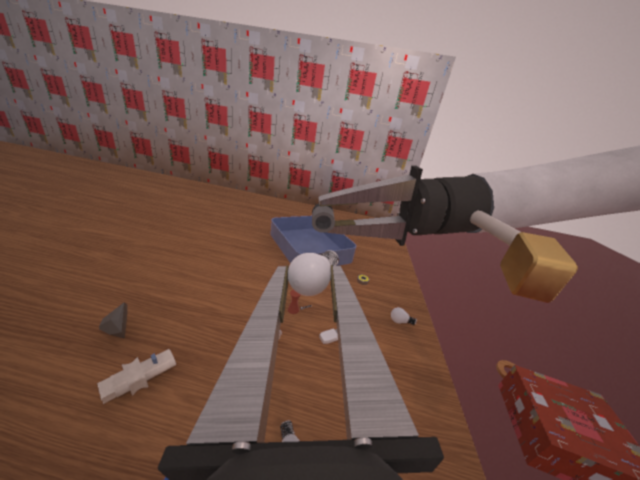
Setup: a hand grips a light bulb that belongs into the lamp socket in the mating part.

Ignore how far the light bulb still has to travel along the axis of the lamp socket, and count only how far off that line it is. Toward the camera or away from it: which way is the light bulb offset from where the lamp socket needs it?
Away
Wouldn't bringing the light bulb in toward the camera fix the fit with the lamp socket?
Yes
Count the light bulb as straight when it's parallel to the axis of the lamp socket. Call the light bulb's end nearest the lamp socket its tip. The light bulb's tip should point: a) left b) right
a
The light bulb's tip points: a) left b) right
b
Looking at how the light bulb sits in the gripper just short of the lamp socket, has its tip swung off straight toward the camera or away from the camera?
Its tip has swung 17° away from the camera.
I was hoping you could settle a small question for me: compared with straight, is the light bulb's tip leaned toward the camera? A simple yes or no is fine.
No
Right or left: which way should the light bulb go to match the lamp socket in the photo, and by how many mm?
Left, 4.1 mm
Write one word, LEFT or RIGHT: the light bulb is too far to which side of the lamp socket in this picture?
RIGHT
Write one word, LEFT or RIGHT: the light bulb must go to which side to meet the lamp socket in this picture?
LEFT
